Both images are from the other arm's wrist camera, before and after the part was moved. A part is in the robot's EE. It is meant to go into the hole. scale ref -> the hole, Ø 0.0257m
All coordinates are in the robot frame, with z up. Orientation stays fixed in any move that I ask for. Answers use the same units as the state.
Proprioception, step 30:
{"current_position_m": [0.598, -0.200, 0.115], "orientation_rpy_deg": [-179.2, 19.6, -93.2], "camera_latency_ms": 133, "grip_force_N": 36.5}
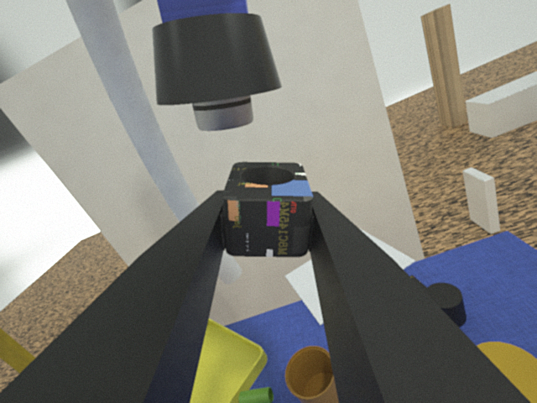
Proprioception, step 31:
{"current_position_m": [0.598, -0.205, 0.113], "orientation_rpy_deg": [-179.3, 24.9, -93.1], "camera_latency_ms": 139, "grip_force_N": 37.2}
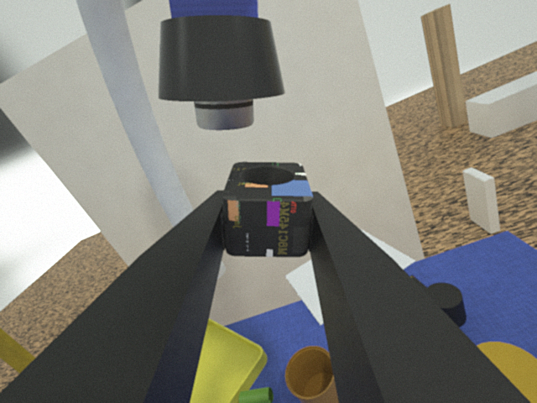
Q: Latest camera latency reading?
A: 139 ms
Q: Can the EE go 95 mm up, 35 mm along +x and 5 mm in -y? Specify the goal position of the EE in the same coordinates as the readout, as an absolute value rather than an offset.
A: [0.633, -0.210, 0.208]
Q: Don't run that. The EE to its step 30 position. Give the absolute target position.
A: [0.598, -0.200, 0.115]
